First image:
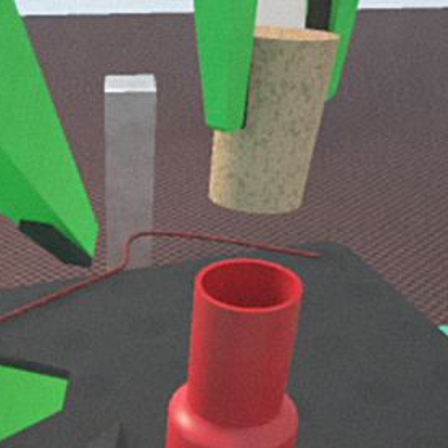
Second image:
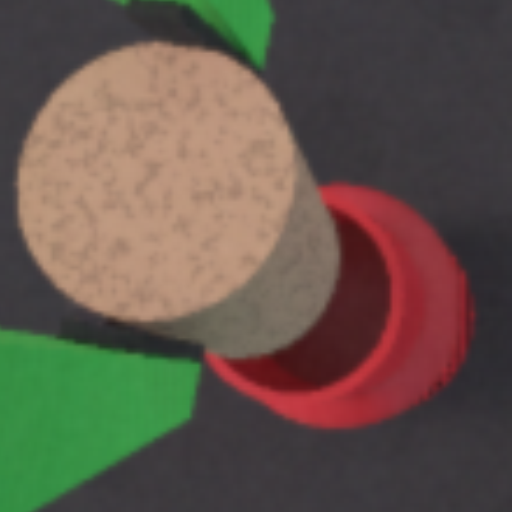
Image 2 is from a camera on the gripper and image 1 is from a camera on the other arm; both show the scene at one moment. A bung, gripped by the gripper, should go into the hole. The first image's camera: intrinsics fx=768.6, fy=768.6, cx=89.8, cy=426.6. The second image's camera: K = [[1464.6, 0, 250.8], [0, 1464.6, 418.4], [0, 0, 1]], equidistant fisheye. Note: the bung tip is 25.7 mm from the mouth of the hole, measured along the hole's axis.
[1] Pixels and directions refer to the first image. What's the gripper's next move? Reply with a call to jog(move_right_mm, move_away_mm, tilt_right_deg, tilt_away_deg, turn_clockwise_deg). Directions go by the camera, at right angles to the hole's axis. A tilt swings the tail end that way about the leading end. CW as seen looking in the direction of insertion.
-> jog(1.3, -5.0, -2, -7, 0)
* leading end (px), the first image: (254, 199)
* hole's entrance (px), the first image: (248, 284)
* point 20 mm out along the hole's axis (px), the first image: (255, 224)
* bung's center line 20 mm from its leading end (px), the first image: (265, 128)
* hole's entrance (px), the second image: (294, 295)
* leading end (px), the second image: (240, 258)
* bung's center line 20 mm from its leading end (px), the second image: (206, 227)
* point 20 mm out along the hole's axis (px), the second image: (271, 290)
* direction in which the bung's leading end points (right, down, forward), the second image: [0.20, 0.09, 0.98]
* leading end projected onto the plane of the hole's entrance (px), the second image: (272, 269)
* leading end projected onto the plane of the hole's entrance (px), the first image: (245, 275)
